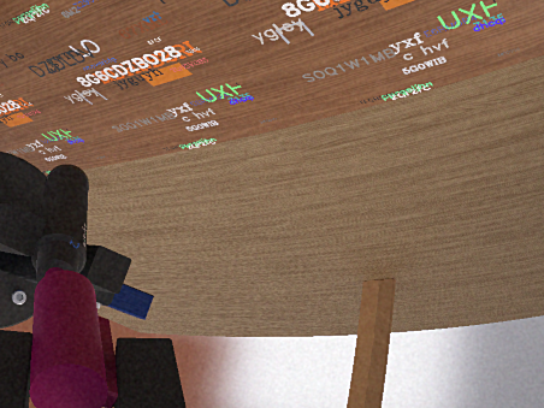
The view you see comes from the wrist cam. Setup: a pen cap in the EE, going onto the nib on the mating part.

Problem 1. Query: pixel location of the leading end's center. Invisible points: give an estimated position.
[64, 295]
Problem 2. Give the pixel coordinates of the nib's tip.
[54, 289]
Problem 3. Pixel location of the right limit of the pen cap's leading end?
[95, 297]
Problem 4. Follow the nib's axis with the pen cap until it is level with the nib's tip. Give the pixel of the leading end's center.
[65, 288]
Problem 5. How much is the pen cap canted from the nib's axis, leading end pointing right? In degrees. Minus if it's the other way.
-3.3
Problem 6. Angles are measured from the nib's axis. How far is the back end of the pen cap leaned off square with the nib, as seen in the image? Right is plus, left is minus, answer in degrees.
3.3°
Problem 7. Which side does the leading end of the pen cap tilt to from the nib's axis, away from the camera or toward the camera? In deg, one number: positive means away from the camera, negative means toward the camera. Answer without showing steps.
+1.1
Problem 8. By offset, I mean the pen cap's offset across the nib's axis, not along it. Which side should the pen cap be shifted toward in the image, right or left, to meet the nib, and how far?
Left, 2.2 mm
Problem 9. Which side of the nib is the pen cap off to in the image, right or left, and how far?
Right, 2.2 mm
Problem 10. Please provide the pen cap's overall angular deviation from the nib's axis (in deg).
3.5°
